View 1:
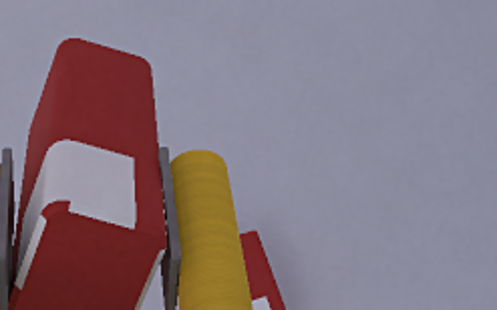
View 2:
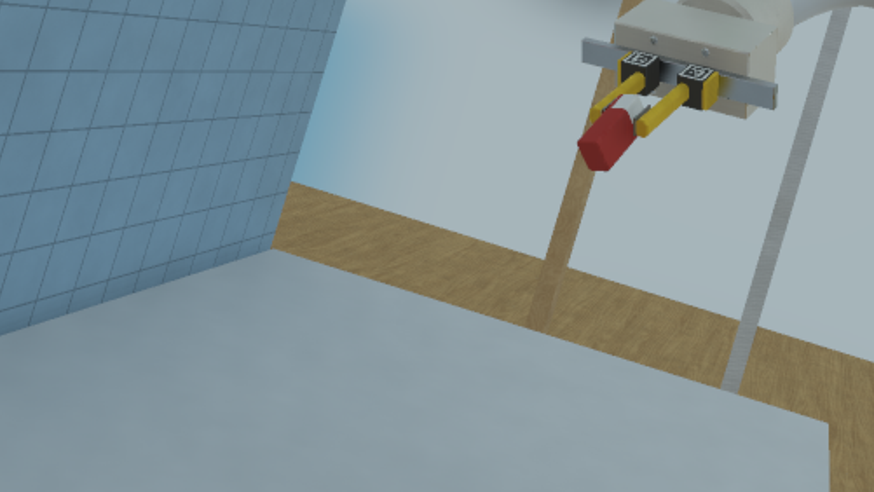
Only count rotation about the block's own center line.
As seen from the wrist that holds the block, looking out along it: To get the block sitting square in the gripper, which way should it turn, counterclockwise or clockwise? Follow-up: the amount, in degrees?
17.5° counterclockwise
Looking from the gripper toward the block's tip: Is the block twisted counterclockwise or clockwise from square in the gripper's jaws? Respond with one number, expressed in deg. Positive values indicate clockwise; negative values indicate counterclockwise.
17.5
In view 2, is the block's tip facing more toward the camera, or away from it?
Toward
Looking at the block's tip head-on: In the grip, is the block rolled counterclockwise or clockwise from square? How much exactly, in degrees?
17.5° counterclockwise
